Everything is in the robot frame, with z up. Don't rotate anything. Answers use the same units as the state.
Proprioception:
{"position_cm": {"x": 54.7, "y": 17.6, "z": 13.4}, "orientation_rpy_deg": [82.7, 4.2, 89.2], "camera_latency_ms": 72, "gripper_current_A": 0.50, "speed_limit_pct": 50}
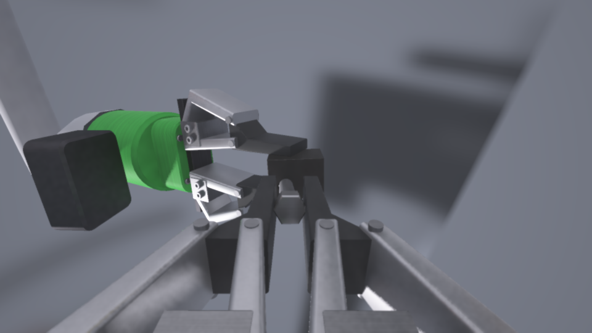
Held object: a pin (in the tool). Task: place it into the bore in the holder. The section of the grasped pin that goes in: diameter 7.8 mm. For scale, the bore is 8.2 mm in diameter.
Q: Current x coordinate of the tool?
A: 54.7
